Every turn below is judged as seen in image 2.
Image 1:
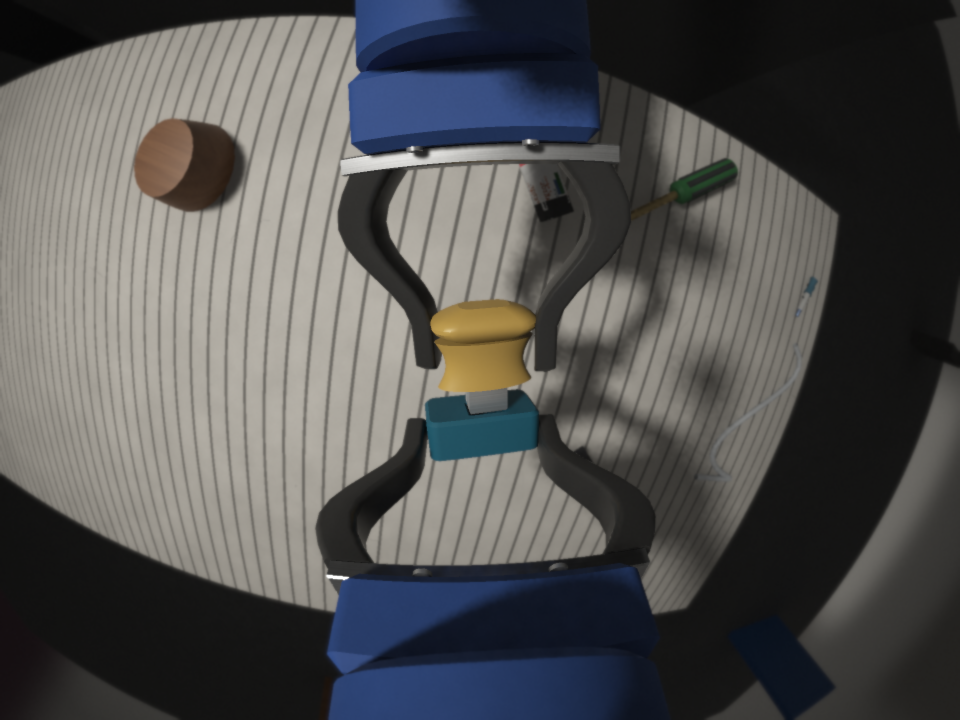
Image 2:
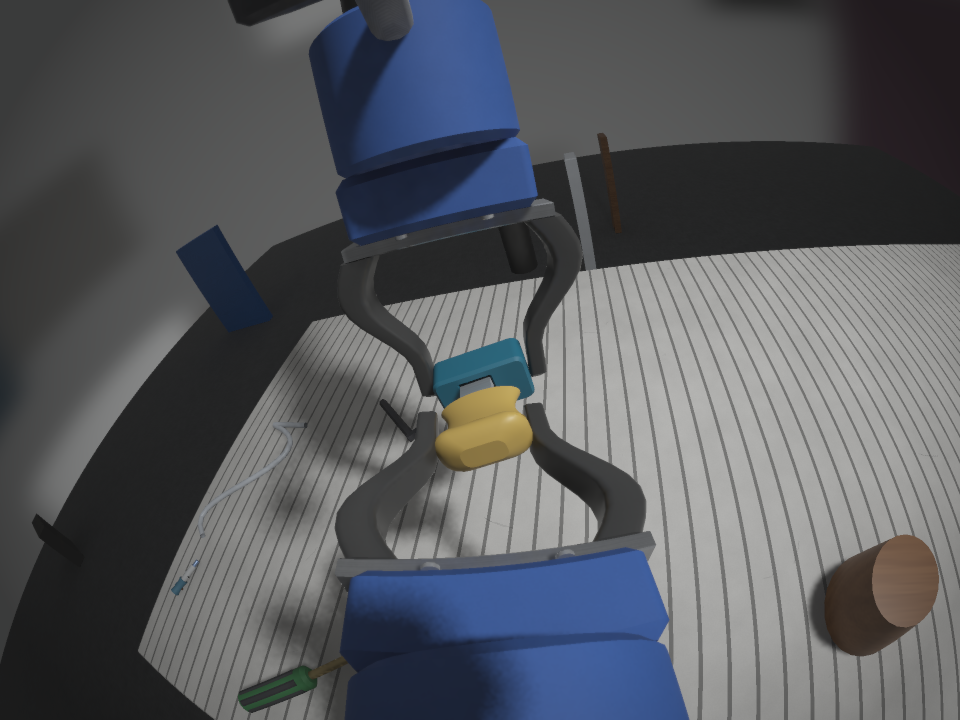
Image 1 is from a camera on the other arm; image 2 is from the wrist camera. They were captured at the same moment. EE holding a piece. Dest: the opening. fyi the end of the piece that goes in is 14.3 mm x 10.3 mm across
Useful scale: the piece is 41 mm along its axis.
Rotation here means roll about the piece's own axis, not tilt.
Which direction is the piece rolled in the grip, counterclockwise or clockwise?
Counterclockwise
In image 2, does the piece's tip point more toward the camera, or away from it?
Away
